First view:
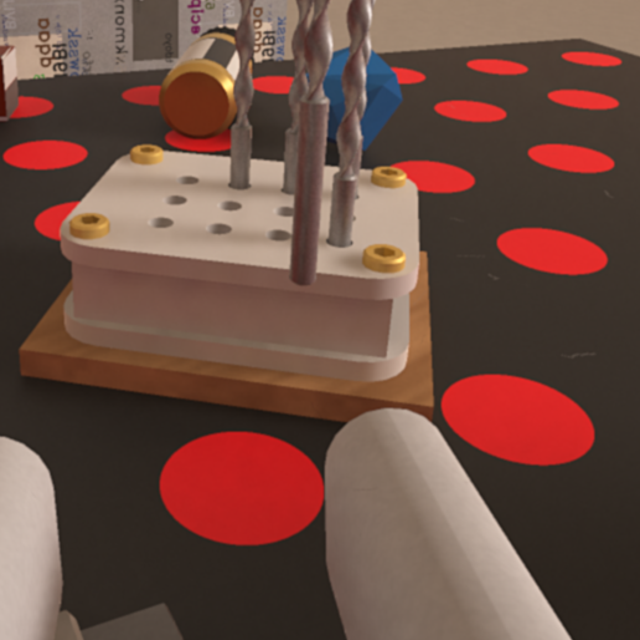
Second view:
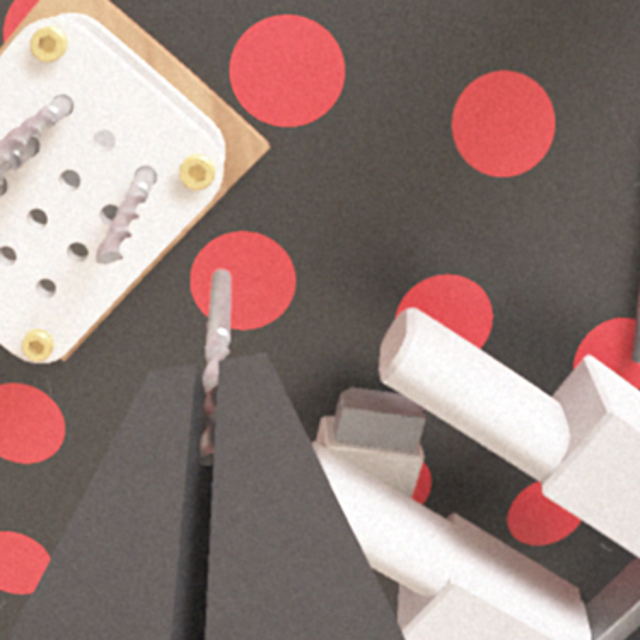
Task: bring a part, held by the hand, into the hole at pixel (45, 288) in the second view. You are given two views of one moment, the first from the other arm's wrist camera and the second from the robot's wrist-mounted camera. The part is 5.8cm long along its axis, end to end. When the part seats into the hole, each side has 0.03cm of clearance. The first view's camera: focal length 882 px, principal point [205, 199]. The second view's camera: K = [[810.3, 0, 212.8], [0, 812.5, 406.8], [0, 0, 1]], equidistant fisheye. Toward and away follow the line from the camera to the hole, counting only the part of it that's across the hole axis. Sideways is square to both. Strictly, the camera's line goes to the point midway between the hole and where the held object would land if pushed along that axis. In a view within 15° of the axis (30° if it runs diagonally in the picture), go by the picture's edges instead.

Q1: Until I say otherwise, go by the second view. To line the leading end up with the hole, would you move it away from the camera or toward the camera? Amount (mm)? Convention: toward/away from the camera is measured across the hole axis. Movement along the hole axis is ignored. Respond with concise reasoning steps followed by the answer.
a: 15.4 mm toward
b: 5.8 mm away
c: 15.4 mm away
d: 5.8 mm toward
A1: The second view: leading end at [221, 277], hole at [45, 288]
The first view: leading end at [302, 280], hole at [160, 222]
Let g be the gap along the axis, d the offset away from the second view's camera, and s the offset to the right in the second view
s ≈ 30.8 mm
In the second view it looks -18.0 mm out along the axis: 0.43 g + 0.88 d - 0.2 s = -18.0
In the first view it looks -8.0 mm out along the axis: 0.91 g - 0.06 d - 0.41 s = -8.0
Solving: g = 4.1 mm, d = -15.4 mm
=> c
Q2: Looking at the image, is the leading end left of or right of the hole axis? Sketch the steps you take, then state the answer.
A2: Leading end at [221, 277], hole at [45, 288]
Gap along the axis ≈ 4.0 mm
Pushed straight in, it lands at [222, 269]
Its miss has a component of 161.0 px right
Scale that way ≈ 5.23 px/mm
Offset = 161.0 / 5.23 = 30.8 mm
=> Right
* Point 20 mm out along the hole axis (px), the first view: [160, 108]
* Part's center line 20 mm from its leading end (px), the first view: [311, 143]
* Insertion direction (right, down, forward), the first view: [-0.02, 0.92, 0.39]
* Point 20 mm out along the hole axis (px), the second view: [20, 332]
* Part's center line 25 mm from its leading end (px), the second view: [218, 337]
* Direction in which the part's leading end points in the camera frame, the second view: [0.03, -0.51, 0.86]
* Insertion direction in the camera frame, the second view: [0.04, -0.50, 0.86]
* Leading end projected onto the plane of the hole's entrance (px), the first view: [300, 306]
